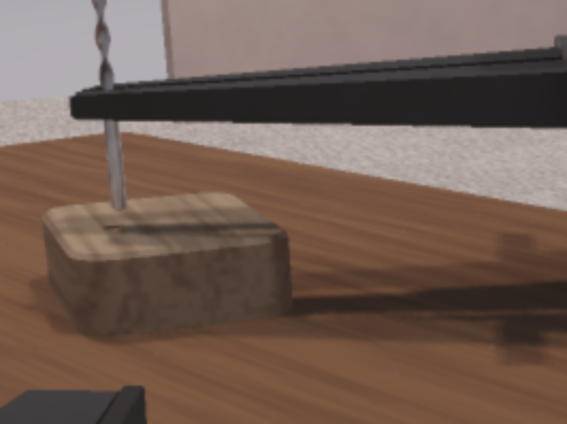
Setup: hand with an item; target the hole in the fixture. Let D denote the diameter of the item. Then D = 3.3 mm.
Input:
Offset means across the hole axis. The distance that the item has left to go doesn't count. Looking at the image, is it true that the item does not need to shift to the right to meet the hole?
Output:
Yes
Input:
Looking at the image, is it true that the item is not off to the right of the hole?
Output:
No
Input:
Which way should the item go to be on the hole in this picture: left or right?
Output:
left
